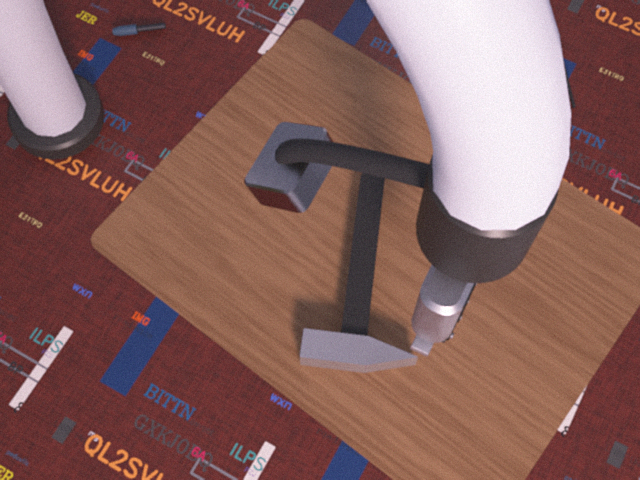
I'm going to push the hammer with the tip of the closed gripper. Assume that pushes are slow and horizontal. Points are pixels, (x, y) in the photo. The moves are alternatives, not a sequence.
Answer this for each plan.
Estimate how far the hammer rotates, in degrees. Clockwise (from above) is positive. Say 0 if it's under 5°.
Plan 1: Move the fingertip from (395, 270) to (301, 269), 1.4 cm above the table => -51
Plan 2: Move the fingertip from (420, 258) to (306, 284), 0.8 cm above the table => -53
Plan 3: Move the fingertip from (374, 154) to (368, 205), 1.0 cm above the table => 0
